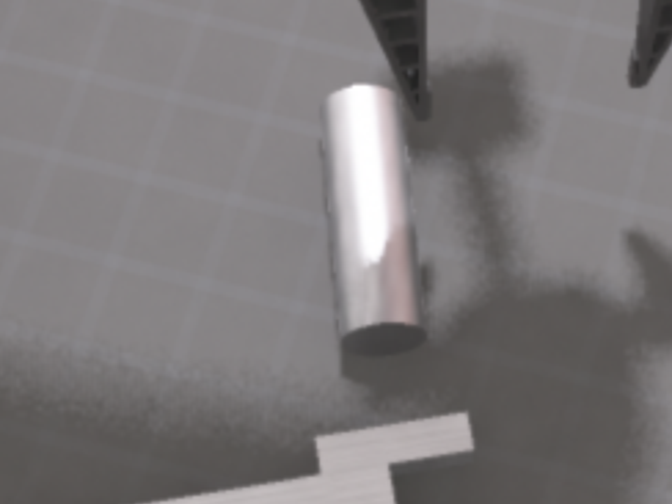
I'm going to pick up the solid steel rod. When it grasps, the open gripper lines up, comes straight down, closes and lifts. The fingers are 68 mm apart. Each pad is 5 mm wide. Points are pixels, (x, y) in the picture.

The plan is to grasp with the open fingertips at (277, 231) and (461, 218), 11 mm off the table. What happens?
It's held firmly, and lifts cleanly.
